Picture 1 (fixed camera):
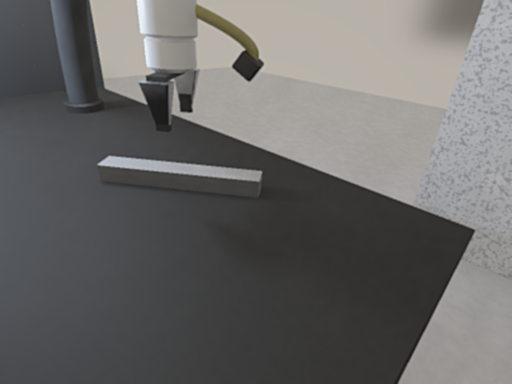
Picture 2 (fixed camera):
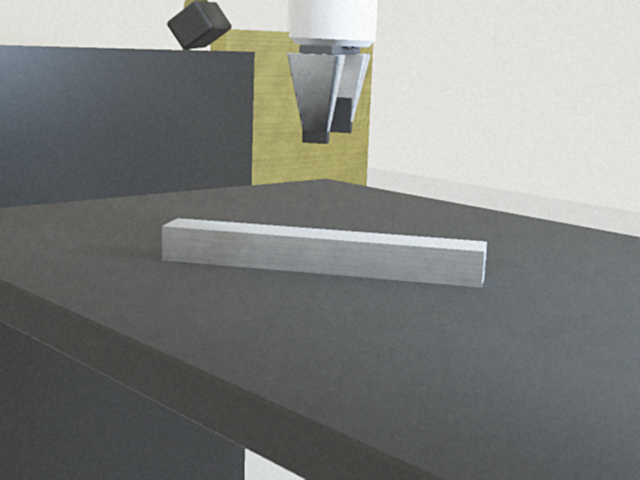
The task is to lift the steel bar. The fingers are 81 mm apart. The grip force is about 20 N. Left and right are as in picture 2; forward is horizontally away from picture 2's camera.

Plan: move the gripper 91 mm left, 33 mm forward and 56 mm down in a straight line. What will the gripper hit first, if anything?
Nothing
